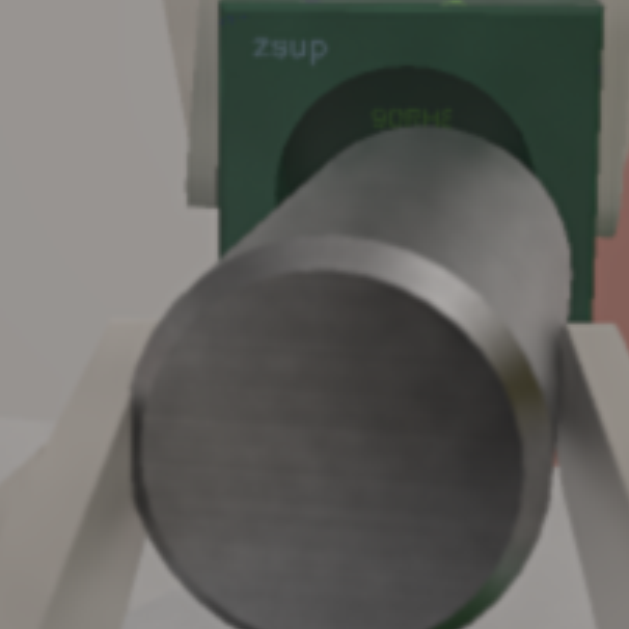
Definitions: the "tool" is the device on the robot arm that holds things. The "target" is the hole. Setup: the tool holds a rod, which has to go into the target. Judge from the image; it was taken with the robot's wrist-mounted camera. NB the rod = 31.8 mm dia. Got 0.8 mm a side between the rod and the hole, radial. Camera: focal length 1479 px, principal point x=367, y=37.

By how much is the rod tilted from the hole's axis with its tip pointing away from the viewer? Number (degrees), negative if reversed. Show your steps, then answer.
Tip at x=428, y=264
50 mm back along its center line: x=354, y=410
If it were straight, that would be at x=453, y=463
The difference has a component of 58.9 px toward the viewer
At about 12.01 px/mm, that's 58.9 / 12.01 = 4.9 mm
Its tail end leans asin(4.9 / 50) = 6° that way, so its tip points away from the viewer
=> 6
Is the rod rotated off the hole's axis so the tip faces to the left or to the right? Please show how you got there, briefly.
Tip at x=428, y=264
50 mm back along its center line: x=354, y=410
If it were straight, that would be at x=453, y=463
The difference has a component of 92.4 px to the left
At about 12.73 px/mm, that's 92.4 / 12.73 = 7.3 mm
Its tail end leans asin(7.3 / 50) = 8° that way, so its tip points to the right
=> Right
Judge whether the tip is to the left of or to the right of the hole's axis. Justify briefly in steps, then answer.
Tip at x=428, y=264, hole at x=405, y=194
Gap along the axis ≈ 23.3 mm
Pushed straight in, it lands at x=420, y=207
Its miss has a component of 13.8 px to the right
Scale that way ≈ 7.85 px/mm
Offset = 13.8 / 7.85 = 1.8 mm
=> Right
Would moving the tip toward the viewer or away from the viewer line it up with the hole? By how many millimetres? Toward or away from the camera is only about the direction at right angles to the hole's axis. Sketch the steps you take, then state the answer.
Tip at x=428, y=264, hole at x=405, y=194
Gap along the axis ≈ 23.3 mm
Pushed straight in, it lands at x=420, y=207
Its miss has a component of 14.1 px away from the viewer
Scale that way ≈ 7.61 px/mm
Offset = 14.1 / 7.61 = 1.9 mm
=> Toward, 1.9 mm
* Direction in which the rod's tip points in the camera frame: [0.16, -0.08, 0.98]
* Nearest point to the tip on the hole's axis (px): x=410, y=250
